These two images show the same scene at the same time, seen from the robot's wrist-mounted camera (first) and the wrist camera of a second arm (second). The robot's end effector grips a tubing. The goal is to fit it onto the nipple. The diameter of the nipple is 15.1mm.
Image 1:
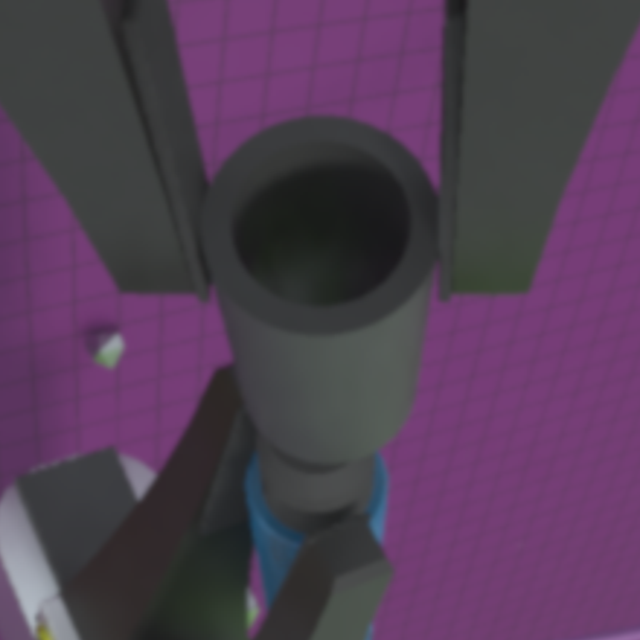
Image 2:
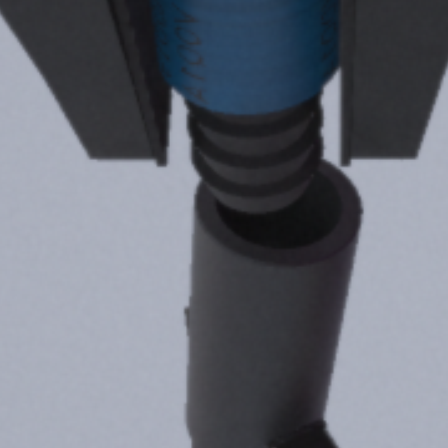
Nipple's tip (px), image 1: (316, 429)
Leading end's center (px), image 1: (329, 378)
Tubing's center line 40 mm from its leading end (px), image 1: (322, 250)
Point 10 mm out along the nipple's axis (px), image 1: (315, 396)
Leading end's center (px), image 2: (278, 202)
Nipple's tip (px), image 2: (258, 173)
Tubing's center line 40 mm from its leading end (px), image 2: (256, 393)
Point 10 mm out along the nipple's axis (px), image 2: (262, 228)
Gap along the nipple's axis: 8.3 mm
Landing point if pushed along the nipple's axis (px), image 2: (276, 155)
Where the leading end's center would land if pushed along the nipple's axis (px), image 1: (329, 406)

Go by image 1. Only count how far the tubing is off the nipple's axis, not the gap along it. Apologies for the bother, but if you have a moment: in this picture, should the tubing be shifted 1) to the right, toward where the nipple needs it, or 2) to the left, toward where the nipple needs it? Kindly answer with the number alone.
2

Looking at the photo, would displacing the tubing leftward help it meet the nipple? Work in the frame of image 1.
Yes

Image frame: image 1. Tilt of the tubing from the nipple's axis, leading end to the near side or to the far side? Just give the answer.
Far side

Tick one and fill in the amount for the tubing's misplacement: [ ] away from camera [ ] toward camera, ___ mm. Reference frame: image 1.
Away from camera, 3.0 mm

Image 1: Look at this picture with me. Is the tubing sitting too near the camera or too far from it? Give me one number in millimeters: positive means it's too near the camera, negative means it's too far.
-3.0 mm

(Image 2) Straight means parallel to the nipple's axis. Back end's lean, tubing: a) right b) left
b

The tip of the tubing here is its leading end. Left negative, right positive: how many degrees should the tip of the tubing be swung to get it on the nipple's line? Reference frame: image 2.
-6.8°
